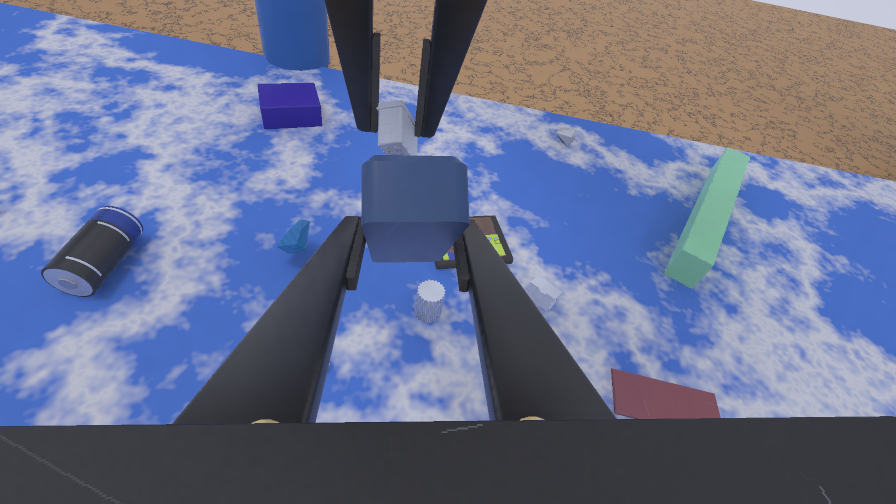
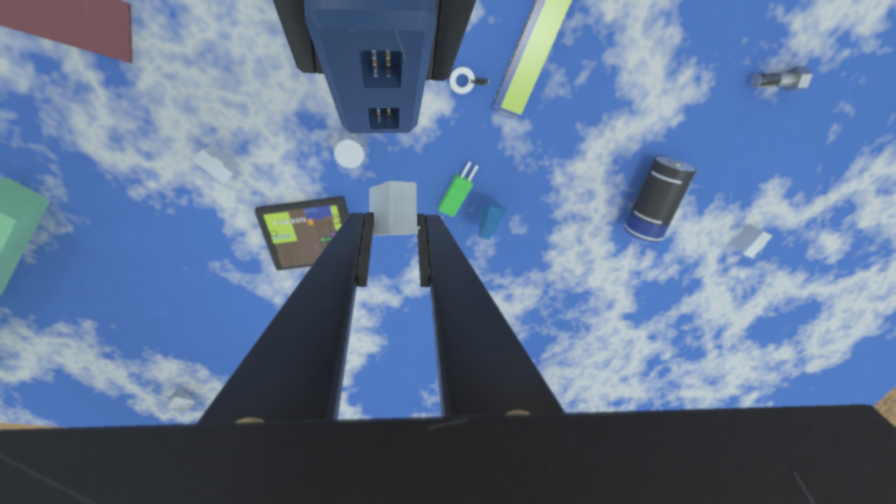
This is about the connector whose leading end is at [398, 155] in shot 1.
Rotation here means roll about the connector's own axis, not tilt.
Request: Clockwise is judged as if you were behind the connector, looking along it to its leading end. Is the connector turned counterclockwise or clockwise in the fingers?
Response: Clockwise

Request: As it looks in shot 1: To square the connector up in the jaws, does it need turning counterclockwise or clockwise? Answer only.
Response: Clockwise
